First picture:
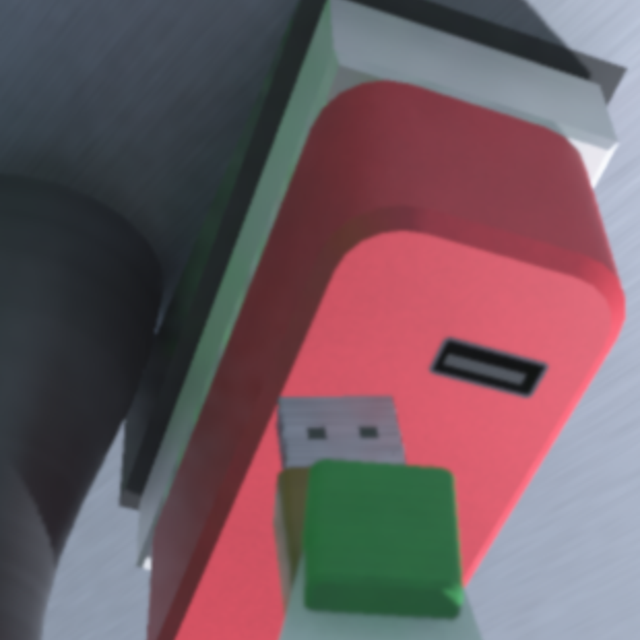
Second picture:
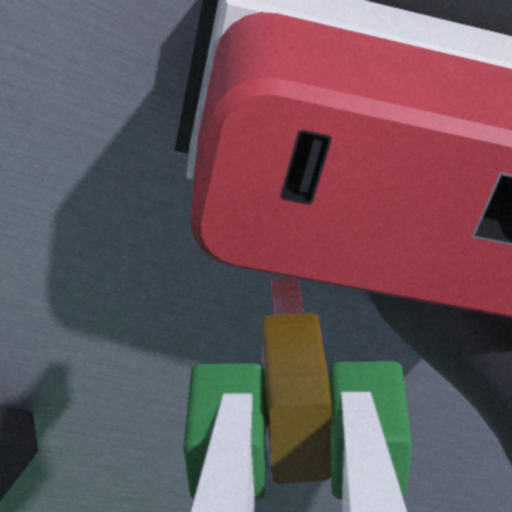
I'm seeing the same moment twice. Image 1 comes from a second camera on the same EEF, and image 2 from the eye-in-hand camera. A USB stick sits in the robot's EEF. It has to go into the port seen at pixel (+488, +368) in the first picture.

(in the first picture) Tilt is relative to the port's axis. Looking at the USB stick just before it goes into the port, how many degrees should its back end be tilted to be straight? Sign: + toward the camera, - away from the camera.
+3°
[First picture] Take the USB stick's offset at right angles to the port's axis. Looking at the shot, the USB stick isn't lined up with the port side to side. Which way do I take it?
Right
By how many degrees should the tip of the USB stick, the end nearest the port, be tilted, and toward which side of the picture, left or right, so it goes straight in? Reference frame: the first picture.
4° to the right
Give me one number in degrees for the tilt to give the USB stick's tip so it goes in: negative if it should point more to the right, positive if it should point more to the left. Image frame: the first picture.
-4°
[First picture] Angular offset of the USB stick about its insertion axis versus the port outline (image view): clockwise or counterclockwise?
counterclockwise
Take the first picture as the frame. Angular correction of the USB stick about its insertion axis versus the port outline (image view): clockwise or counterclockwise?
clockwise
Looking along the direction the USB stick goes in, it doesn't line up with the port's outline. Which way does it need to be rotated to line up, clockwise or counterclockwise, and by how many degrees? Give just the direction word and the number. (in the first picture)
clockwise 15
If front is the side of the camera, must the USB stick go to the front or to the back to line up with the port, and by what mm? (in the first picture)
To the back, 7.9 mm.
